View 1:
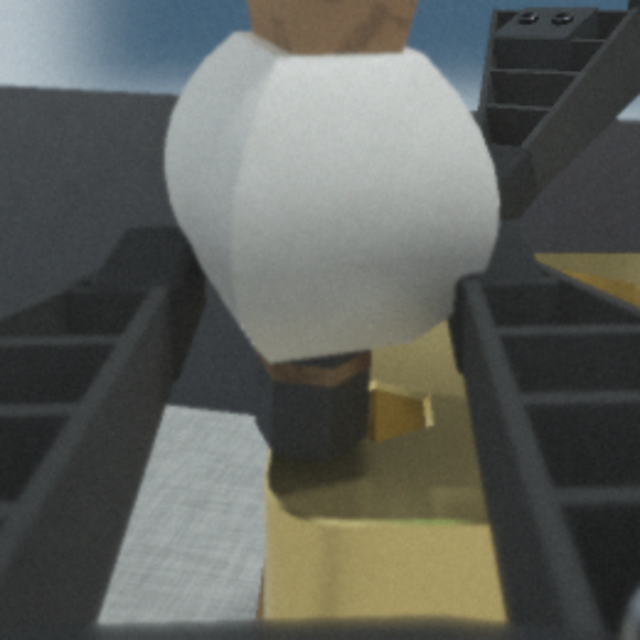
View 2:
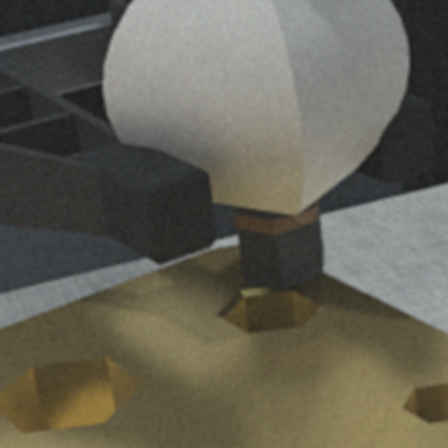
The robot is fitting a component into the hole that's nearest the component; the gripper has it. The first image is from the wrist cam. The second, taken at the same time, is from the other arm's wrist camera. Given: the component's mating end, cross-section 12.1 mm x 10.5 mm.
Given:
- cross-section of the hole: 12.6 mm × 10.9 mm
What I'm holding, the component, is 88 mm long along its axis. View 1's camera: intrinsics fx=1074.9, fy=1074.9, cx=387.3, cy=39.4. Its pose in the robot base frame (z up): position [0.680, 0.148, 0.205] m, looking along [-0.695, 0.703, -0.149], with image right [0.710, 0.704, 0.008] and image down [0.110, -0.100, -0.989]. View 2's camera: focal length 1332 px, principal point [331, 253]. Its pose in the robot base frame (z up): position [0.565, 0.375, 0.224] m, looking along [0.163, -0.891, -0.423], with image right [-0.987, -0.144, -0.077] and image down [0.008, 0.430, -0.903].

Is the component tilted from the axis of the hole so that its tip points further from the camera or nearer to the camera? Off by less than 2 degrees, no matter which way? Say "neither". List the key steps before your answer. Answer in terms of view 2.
If it were straight, the component would be seen about 64° from end-on
It's seen about 63° from end-on
Its upper end leans 64 - 63 = 1° nearer to the camera, so its tip points further from the camera
=> neither
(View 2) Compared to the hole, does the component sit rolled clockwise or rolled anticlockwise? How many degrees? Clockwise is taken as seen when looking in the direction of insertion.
Anticlockwise, 21 degrees
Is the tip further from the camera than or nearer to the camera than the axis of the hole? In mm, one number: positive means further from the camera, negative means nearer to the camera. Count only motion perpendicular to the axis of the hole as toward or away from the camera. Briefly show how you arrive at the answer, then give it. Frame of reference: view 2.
View 2: tip at [285, 269], hole at [271, 307]
View 1: tip at [310, 433], hole at [376, 409]
Let g be the gap along the axis, d the offset away from view 2's camera, and s the offset to the right in view 2
s ≈ 2.3 mm
In view 2 it looks 4.9 mm out along the axis: 0.89 g + 0.46 d = 4.9
In view 1 it looks -2.4 mm out along the axis: 0.89 g - 0.39 d + 0.25 s = -2.4
Solving: g = 0.7 mm, d = 9.3 mm
=> 9.3
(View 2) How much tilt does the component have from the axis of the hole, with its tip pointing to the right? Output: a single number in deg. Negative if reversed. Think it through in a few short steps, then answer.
Tip at [285, 269]
30 mm back along its center line: [256, 54]
If it were straight, that would be at [263, 51]
The difference has a component of 7.3 px to the left
At about 8.09 px/mm, that's 7.3 / 8.09 = 0.9 mm
Its upper end leans asin(0.9 / 30) = 2° that way, so its tip points to the right
=> 2
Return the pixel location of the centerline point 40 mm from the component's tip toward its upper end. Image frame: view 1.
[324, 59]
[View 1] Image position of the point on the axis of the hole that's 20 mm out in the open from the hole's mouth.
[377, 237]
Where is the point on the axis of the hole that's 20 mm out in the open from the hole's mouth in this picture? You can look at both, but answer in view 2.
[255, 161]
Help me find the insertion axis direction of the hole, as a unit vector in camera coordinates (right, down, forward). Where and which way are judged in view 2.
[0.08, 0.90, 0.42]
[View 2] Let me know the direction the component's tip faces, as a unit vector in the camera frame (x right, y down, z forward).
[0.11, 0.89, 0.44]
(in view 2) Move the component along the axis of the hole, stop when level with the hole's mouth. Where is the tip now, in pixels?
[285, 274]
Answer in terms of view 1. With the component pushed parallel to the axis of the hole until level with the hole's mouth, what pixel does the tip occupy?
[310, 440]
